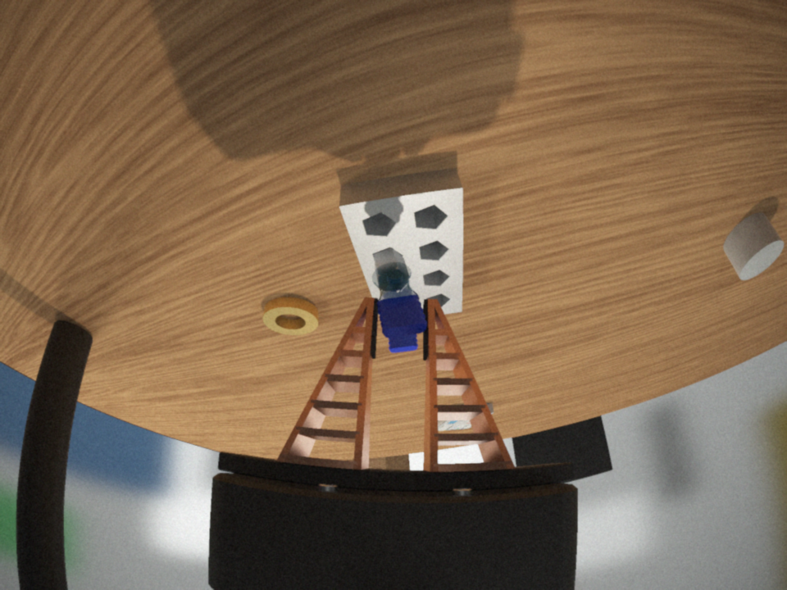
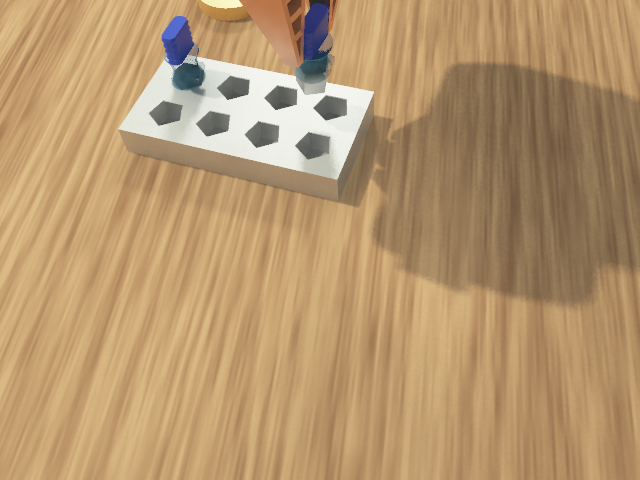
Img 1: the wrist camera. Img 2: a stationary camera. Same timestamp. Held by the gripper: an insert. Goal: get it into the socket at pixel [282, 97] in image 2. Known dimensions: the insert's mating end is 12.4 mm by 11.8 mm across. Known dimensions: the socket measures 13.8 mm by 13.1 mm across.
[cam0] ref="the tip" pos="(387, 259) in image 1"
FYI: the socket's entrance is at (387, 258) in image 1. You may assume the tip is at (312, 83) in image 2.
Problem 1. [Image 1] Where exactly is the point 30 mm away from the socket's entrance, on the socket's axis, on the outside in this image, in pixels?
(391, 315)
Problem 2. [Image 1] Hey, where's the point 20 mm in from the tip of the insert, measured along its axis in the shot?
(396, 296)
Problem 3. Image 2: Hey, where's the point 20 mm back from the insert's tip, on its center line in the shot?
(312, 49)
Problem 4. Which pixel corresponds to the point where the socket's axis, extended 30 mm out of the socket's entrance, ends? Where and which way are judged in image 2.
(273, 38)
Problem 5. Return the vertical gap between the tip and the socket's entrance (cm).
1.29
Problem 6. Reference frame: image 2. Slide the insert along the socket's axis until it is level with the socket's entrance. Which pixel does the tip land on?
(314, 107)
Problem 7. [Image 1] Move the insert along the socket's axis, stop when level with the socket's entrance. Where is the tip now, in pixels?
(385, 235)
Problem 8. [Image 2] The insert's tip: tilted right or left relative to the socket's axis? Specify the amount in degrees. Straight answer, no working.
3.2 degrees left
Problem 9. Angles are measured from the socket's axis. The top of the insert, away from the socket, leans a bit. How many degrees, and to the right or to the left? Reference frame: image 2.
3.2° to the right
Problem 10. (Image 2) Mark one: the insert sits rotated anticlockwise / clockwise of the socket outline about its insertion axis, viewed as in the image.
clockwise
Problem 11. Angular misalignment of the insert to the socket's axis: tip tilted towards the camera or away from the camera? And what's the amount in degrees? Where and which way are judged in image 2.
10.2 degrees away
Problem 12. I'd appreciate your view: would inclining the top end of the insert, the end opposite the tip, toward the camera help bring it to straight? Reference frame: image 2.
No
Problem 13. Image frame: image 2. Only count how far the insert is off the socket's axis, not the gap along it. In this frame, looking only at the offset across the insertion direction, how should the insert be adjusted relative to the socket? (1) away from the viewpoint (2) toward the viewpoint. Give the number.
1
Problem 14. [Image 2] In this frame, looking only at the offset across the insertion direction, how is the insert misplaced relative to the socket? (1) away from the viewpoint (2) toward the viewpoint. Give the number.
2
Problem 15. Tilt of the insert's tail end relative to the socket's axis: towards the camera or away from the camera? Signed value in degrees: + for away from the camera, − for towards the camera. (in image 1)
-8.1
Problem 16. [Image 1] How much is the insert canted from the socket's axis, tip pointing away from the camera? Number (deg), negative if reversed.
8.1
